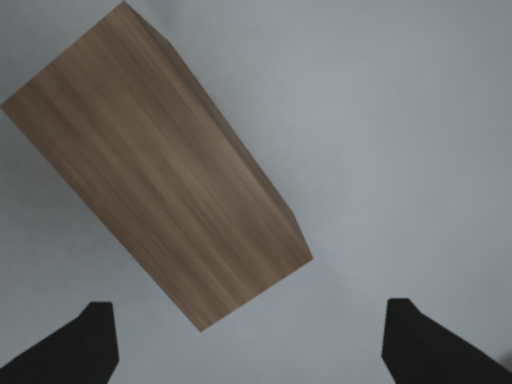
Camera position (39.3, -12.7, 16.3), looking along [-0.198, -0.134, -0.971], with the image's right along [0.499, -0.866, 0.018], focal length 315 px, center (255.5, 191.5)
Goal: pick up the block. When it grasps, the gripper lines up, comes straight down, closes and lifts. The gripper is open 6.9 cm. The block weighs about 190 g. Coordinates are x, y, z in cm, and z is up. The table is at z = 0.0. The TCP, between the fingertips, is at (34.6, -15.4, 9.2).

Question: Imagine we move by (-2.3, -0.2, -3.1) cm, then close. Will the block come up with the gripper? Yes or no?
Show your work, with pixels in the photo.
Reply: Open fingertips: (131, 324) and (317, 322)
Their height above the table: 6.1 cm
Way in: clear.
Between the pads: nothing. They close 0.4 cm short of it.
Answer: No

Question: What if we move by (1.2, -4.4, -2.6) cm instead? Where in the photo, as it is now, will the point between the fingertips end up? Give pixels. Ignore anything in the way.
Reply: (375, 306)

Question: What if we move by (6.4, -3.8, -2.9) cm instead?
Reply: (449, 168)
